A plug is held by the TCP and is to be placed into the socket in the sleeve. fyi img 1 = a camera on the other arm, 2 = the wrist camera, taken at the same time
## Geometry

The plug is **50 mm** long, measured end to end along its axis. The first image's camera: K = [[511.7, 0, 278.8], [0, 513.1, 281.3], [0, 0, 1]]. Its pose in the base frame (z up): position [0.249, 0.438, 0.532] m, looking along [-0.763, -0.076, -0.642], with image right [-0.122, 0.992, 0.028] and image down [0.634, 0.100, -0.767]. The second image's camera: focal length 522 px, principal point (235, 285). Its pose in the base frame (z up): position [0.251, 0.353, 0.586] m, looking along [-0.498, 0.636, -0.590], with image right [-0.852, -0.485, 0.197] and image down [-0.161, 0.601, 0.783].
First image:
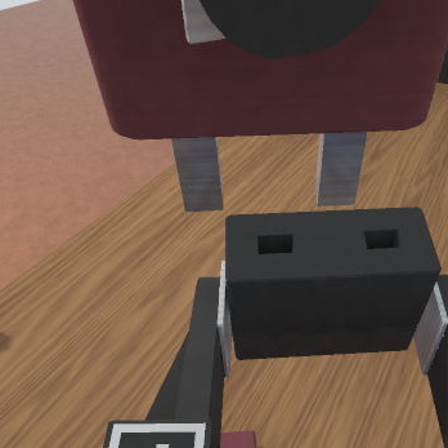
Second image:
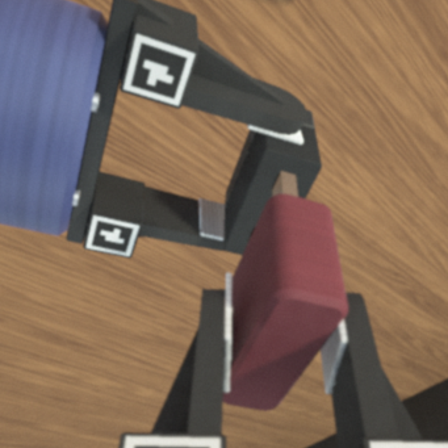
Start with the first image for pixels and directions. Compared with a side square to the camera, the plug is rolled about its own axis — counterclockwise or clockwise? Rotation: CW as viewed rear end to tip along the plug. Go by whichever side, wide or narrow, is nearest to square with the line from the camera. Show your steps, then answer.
Across its tip, its midline runs from (186, 205) to (352, 198)
Square to the camera, that would run from (186, 202) to (352, 201)
So it's rolled about 3° counterclockwise
Answer: Counterclockwise

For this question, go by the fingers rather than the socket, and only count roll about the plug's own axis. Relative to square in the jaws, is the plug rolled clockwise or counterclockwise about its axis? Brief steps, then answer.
Across its tip, its midline runs from (186, 205) to (352, 198)
Square in the fingers, that would run from (188, 222) to (345, 182)
So it's rolled about 16° clockwise
Answer: Clockwise

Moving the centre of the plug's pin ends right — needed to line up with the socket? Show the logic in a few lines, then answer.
Tip at (270, 202), socket at (329, 241)
Gap along the axis ≈ 17.0 mm
Pushed straight in, it lands at (270, 264)
Its miss has a component of 57.5 px left
Scale that way ≈ 4.99 px/mm
Offset = 57.5 / 4.99 = 11.5 mm
Answer: Yes

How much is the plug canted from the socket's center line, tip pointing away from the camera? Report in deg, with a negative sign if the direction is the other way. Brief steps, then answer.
Tip at (270, 202)
20 mm back along its center line: (269, 97)
If it were straight, that would be at (269, 97)
The difference has a component of 0.5 px toward the camera
At about 4.26 px/mm, that's 0.5 / 4.26 = 0.1 mm
Its rear end leans asin(0.1 / 20) = 0° that way
Answer: 0

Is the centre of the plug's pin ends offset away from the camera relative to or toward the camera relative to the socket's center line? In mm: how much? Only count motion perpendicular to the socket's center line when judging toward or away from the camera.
7.1 mm toward

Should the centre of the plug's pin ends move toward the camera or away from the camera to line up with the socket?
Away

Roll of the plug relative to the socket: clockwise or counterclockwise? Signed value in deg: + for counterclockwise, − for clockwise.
0
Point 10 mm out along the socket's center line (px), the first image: (334, 206)
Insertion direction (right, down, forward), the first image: [-0.01, 0.60, 0.80]
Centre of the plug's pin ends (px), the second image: (269, 212)
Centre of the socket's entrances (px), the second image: (269, 211)
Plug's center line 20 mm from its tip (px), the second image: (271, 263)
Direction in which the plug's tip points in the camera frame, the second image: [0.01, -0.73, 0.68]
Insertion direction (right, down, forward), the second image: [0.01, -0.73, 0.68]
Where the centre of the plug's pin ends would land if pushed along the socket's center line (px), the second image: (266, 176)
